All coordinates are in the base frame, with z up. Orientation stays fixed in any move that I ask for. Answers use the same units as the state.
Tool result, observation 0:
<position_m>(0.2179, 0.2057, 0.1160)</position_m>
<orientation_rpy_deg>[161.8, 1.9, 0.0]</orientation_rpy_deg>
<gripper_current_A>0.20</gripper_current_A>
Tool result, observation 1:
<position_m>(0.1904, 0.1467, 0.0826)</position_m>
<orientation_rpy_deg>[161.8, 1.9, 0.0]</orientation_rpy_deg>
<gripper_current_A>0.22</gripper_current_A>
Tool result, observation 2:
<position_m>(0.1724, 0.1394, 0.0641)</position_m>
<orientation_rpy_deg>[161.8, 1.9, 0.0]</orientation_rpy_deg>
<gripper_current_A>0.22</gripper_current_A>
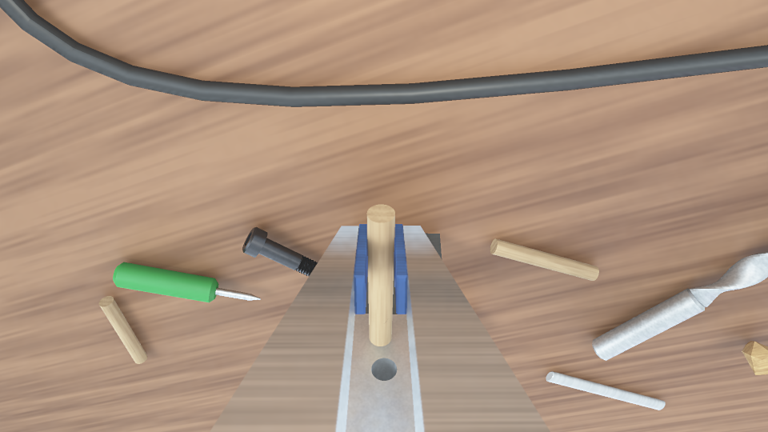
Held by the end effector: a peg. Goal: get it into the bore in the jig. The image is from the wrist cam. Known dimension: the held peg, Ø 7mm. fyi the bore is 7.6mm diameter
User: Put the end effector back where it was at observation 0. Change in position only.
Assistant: (0.0455, 0.0663, 0.0519)

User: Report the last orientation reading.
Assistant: [161.8, 1.9, 0.0]
